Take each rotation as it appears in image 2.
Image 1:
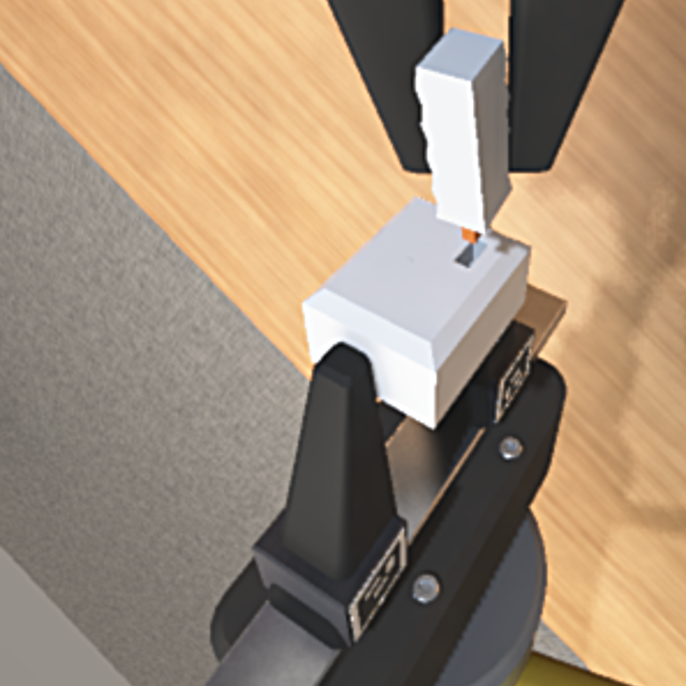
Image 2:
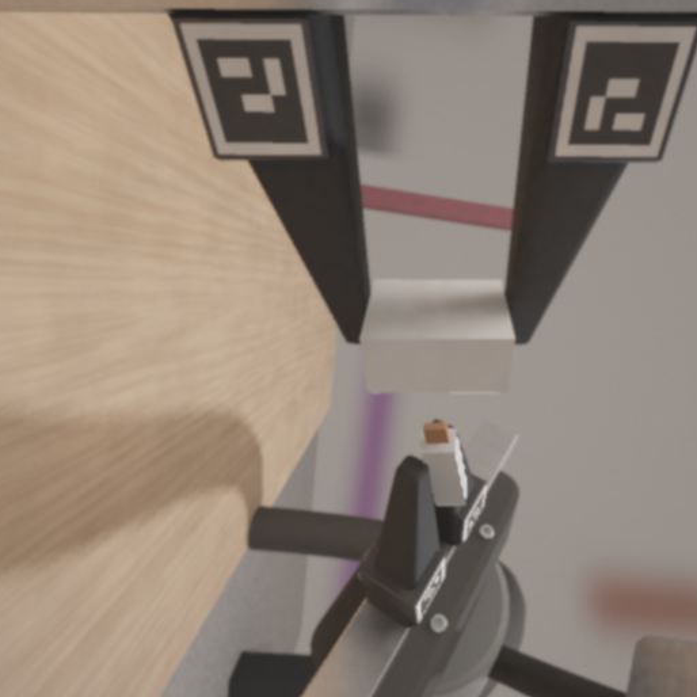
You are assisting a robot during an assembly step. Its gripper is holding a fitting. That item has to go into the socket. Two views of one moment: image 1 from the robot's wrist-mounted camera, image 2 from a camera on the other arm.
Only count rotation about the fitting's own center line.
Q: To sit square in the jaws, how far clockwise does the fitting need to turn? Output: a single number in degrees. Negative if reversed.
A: +27.0
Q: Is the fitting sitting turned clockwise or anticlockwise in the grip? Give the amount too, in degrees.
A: Anticlockwise, 27.0 degrees
